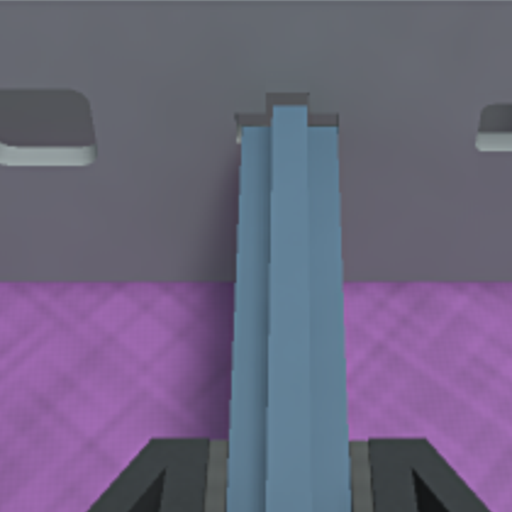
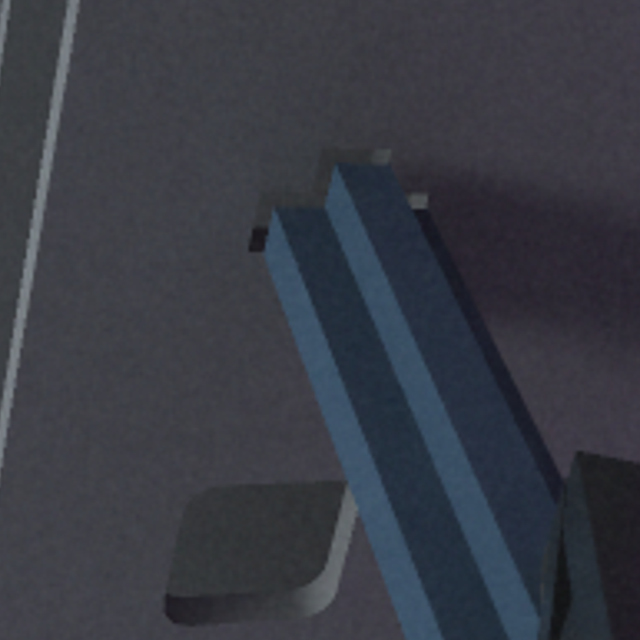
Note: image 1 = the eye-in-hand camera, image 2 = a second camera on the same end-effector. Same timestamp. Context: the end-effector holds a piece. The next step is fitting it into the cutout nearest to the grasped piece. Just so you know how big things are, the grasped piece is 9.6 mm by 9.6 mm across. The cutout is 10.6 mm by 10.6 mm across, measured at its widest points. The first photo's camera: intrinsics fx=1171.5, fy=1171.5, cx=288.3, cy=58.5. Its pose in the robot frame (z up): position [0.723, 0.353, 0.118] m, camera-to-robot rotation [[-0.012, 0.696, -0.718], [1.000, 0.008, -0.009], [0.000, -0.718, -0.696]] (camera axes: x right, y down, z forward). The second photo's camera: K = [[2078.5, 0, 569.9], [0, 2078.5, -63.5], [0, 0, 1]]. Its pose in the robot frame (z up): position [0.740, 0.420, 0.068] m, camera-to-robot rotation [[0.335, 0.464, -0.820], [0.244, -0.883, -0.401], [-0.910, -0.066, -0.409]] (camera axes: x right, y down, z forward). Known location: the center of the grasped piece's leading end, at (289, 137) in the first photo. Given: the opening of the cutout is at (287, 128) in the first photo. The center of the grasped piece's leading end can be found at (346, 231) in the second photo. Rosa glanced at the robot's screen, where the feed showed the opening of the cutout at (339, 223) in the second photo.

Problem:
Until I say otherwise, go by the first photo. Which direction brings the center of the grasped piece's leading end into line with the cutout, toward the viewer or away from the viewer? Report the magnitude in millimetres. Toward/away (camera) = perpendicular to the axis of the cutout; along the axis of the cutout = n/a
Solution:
Toward, 0.1 mm
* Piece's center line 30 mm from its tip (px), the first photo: (289, 403)
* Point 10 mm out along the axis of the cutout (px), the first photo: (287, 204)
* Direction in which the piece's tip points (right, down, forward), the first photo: [0.00, -0.70, 0.72]
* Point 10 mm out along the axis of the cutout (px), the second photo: (383, 323)
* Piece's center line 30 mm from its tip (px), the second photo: (502, 589)
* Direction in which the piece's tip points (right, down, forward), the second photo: [-0.34, -0.46, 0.82]
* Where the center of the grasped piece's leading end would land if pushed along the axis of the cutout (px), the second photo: (341, 219)
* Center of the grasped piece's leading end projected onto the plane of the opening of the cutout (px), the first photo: (289, 128)
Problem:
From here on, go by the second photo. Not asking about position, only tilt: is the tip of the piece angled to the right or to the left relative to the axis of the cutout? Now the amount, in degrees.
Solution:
Right, 0.1 degrees
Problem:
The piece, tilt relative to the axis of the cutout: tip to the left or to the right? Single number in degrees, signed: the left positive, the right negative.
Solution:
-0.1
